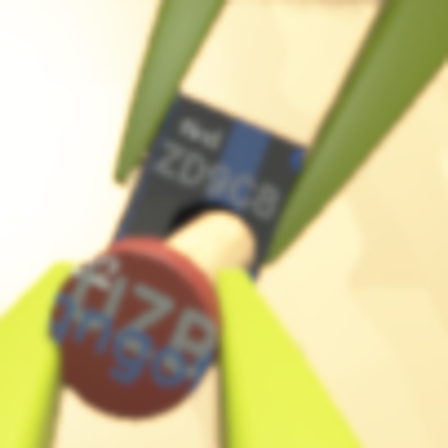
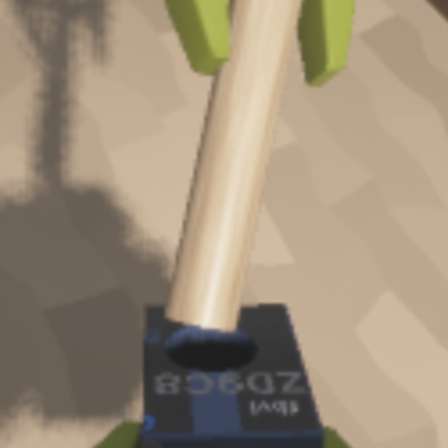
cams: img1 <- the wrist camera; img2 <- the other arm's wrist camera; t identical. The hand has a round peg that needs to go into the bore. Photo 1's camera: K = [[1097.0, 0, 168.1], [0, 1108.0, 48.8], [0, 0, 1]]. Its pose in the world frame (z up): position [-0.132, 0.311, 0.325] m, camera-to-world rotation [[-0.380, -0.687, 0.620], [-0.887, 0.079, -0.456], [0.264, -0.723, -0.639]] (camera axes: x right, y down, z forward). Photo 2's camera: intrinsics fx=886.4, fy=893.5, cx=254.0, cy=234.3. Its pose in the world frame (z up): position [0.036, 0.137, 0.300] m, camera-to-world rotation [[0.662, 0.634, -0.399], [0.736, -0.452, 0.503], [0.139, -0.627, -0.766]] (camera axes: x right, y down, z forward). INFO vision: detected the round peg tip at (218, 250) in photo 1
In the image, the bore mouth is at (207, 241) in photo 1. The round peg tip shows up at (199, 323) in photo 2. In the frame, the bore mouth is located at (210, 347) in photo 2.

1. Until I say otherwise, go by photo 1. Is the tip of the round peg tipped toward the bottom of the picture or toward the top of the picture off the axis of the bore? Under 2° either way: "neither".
up
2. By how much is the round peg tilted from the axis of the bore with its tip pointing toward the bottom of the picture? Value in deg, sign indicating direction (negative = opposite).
-17
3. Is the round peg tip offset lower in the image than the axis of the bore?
yes
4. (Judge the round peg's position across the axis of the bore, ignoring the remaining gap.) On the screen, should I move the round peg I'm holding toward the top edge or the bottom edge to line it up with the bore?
top
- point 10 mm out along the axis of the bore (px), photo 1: (217, 232)
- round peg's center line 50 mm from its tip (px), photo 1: (172, 294)
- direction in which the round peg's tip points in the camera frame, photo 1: [0.19, 0.04, 0.98]
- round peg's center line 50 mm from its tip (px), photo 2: (252, 64)
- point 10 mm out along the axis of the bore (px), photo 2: (212, 299)
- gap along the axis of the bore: 4 mm
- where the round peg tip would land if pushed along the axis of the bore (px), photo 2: (199, 343)
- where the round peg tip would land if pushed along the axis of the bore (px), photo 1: (214, 253)
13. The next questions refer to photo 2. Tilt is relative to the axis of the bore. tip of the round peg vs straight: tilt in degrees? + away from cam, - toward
-25°
